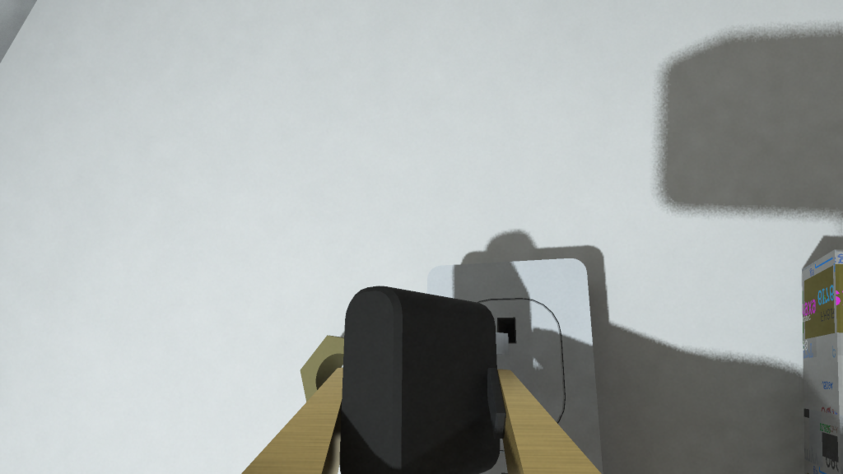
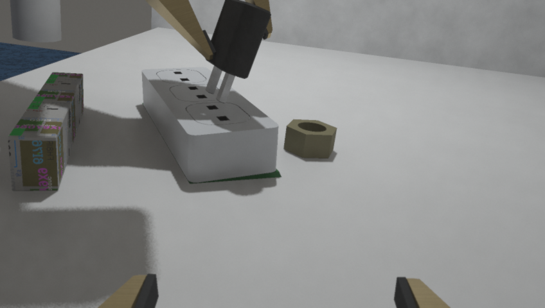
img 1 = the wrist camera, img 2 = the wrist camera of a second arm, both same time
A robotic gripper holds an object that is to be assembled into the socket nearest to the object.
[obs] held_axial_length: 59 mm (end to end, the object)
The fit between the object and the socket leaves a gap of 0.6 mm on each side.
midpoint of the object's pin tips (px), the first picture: (505, 381)
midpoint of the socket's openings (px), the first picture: (507, 365)
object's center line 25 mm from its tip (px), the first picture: (457, 384)
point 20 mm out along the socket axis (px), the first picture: (497, 363)
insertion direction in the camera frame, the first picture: [0.31, 0.26, 0.91]
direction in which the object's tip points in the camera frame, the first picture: [0.63, 0.20, 0.75]
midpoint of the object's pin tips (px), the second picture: (214, 96)
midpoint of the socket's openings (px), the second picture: (217, 112)
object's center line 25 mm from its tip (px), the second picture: (228, 58)
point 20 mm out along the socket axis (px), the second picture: (217, 80)
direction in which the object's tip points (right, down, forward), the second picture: [-0.36, 0.91, 0.19]
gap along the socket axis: 8.7 mm
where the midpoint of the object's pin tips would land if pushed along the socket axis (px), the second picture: (214, 110)
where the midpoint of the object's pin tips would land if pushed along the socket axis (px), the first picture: (509, 381)
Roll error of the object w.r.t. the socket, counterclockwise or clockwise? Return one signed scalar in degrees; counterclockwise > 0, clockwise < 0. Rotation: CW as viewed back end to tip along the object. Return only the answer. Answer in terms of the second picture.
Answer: 0
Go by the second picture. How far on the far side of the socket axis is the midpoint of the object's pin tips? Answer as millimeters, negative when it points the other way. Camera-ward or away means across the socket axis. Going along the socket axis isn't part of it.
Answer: 4.6
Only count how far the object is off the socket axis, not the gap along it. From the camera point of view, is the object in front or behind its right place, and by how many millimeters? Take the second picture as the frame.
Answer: Behind, 4.6 mm
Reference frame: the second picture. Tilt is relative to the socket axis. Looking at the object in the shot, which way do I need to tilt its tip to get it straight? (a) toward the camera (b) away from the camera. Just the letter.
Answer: b
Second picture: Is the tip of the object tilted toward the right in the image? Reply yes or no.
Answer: no
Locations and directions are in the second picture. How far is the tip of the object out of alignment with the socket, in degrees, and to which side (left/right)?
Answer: 19 degrees, left
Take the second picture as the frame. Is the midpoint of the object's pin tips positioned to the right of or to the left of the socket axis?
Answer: left
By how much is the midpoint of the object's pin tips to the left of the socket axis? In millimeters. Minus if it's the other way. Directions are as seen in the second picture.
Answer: 1.8
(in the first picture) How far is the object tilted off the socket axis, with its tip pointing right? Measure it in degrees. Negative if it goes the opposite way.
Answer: 21
